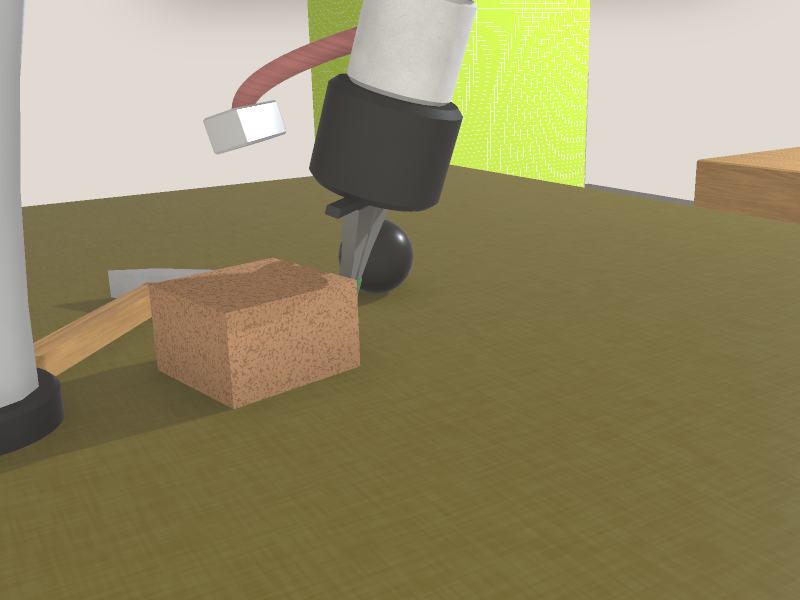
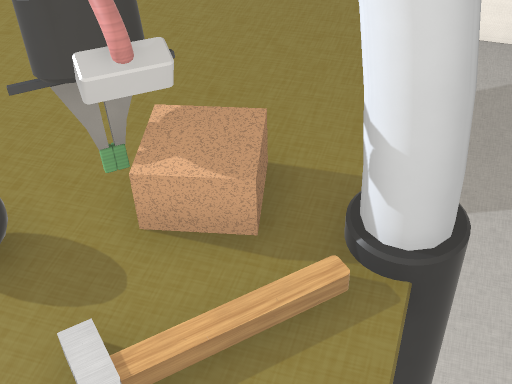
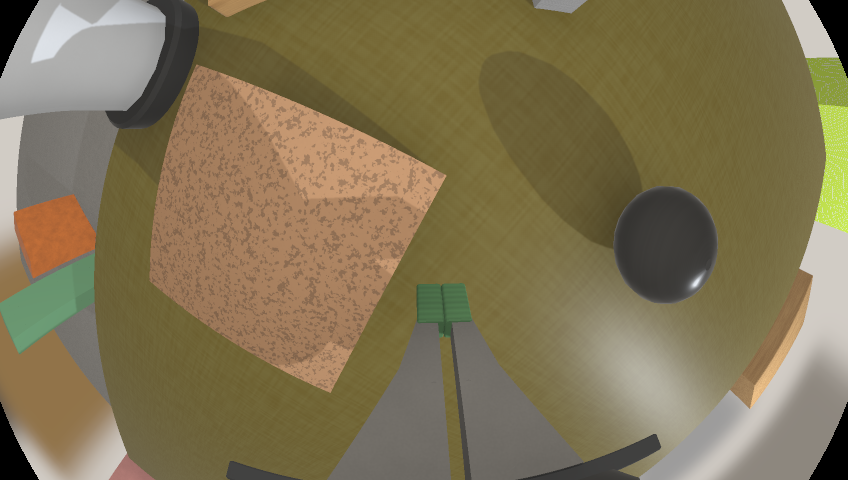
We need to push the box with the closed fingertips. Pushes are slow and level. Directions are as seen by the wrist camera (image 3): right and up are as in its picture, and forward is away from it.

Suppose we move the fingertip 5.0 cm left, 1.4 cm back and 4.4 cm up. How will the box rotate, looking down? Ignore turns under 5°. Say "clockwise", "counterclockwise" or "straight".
counterclockwise

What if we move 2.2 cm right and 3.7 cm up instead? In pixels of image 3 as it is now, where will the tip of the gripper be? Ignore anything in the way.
(493, 204)

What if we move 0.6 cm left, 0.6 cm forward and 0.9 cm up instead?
(424, 270)

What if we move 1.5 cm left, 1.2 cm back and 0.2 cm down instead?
(401, 302)
